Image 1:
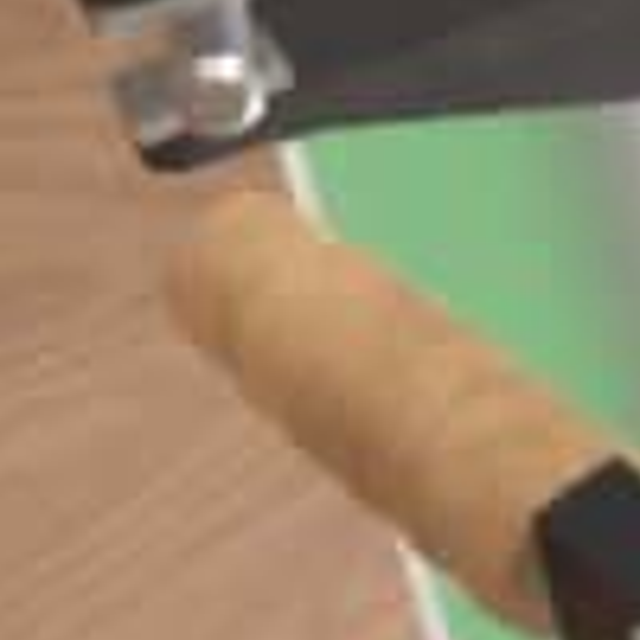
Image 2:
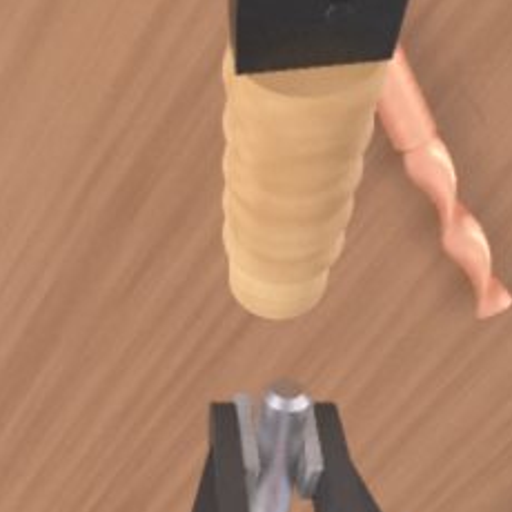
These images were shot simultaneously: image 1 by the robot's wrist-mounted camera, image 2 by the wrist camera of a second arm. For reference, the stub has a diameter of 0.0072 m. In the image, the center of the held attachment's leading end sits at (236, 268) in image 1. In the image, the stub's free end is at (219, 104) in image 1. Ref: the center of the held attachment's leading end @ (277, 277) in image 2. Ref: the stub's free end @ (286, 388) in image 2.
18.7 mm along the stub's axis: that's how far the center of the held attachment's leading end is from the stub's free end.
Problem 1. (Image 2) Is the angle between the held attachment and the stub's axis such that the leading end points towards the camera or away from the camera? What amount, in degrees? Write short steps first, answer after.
If it were straight, the held attachment would be seen about 58° from end-on
It's seen about 30° from end-on
Its back end leans 58 - 30 = 28° towards the camera, so its leading end points away from the camera
Final answer: away, 28°
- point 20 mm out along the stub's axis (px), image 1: (237, 235)
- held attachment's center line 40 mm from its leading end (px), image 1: (581, 547)
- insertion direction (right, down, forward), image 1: [-0.15, -0.60, 0.78]
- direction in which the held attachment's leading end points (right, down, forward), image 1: [-0.60, -0.49, 0.64]
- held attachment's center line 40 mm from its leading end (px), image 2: (307, 44)
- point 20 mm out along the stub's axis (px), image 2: (305, 272)
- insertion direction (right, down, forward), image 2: [0.00, 0.80, 0.60]
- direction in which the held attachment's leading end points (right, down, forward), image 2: [0.11, 0.43, 0.90]
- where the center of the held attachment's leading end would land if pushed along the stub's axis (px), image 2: (262, 384)
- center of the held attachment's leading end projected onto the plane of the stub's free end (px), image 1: (220, 143)
